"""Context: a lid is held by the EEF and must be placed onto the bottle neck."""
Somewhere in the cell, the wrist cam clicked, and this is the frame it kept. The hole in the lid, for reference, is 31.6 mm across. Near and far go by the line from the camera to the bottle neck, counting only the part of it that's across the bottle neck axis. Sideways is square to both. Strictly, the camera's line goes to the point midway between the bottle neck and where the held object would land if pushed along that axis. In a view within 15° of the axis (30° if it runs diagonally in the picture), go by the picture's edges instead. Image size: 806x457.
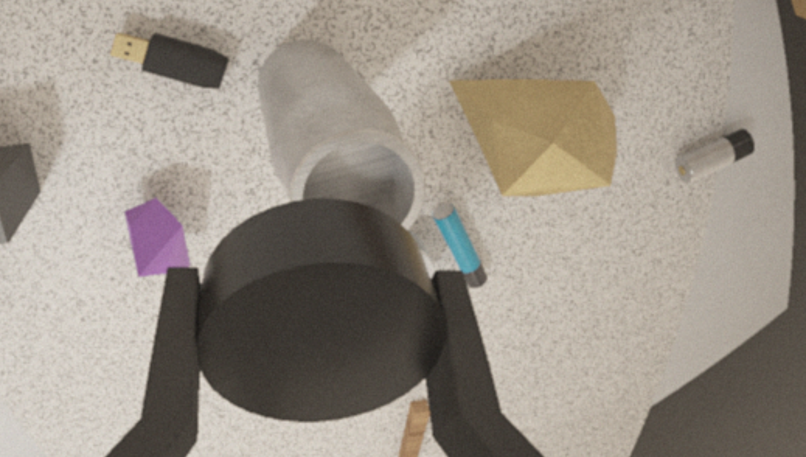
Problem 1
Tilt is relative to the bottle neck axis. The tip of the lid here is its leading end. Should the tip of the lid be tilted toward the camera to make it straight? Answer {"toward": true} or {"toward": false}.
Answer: {"toward": false}
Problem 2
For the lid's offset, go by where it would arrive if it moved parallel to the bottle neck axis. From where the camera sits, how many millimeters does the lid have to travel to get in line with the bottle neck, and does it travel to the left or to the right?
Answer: 13 mm, to the right
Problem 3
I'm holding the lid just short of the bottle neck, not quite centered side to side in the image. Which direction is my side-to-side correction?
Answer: Rightward.
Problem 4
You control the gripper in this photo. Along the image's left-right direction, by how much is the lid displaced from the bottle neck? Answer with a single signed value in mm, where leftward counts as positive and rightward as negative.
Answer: +13 mm
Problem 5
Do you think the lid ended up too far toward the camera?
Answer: Yes
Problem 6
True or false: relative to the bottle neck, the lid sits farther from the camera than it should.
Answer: False
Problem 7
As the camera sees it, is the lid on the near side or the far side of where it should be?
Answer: the near side
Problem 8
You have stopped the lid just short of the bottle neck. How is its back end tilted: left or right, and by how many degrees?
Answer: Left, 5°
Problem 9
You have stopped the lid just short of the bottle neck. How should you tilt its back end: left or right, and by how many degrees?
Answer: Right, 5°
